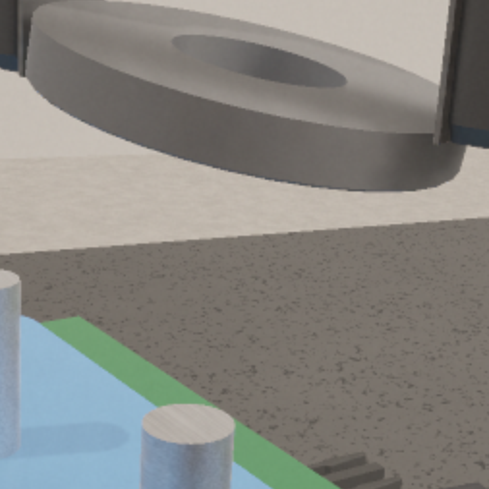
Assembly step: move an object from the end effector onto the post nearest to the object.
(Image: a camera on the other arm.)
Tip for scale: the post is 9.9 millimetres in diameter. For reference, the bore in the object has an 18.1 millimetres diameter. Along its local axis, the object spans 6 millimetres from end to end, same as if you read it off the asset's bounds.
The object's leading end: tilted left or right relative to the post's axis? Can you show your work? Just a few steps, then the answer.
Leading end at (248, 113)
10 mm back along its center line: (269, 16)
If it were straight, that would be at (254, 13)
The difference has a component of 14.7 px right
At about 10.11 px/mm, that's 14.7 / 10.11 = 1.5 mm
Its upper end leans asin(1.5 / 10) = 9° that way, so its leading end points left
Answer: left

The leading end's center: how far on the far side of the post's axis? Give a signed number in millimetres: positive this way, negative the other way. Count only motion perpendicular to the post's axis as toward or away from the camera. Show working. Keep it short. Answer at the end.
Leading end at (248, 113), post at (188, 423)
Gap along the axis ≈ 32.7 mm
Pushed straight on, it lands at (230, 405)
Its miss has a component of 19.8 px to the far side
Scale that way ≈ 3.9 px/mm
Offset = 19.8 / 3.9 = 5.1 mm
Answer: +5.1

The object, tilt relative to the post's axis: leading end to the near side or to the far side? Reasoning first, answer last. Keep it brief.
If it were straight, the object would be seen about 80° from end-on
It's seen about 77° from end-on
Its upper end leans 80 - 77 = 3° to the near side, so its leading end points to the far side
Answer: far side
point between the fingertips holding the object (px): (246, 100)
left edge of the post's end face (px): (141, 421)
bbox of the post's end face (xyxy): [142, 403, 234, 443]
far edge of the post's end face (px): (190, 403)
